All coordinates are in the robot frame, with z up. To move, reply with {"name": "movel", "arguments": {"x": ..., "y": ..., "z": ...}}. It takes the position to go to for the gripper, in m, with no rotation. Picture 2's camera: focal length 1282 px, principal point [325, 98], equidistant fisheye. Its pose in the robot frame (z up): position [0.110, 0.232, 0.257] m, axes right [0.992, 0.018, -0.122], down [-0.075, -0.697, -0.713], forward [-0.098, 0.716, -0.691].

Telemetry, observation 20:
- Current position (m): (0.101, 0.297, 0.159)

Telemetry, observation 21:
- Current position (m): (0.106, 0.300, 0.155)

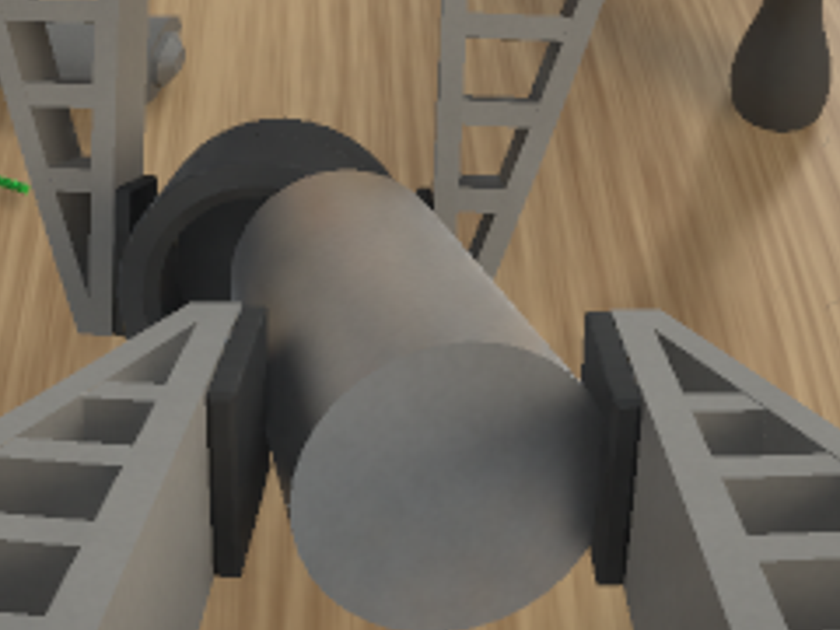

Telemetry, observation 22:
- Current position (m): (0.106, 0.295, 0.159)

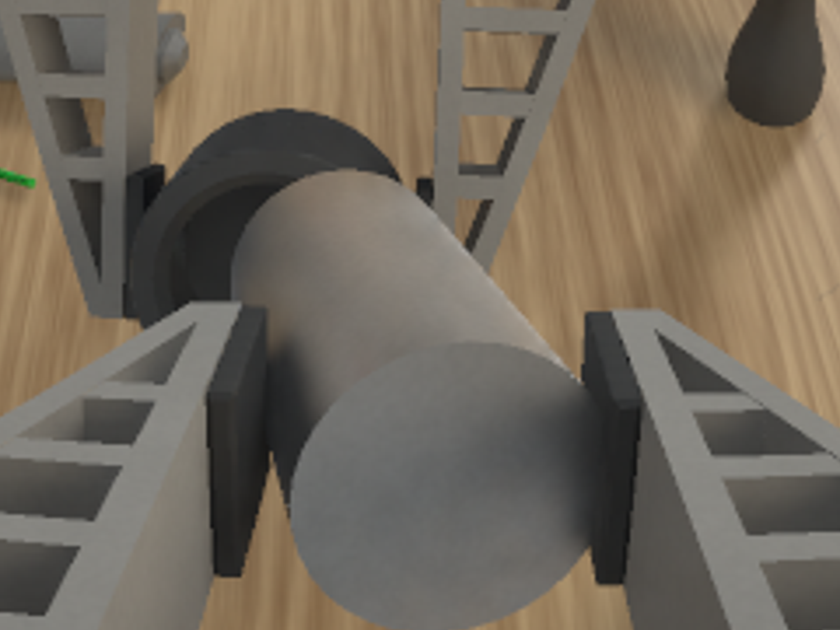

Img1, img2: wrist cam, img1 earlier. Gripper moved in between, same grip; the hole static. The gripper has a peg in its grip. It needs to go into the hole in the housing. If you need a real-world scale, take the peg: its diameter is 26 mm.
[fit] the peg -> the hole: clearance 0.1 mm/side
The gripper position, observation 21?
(0.106, 0.300, 0.155)
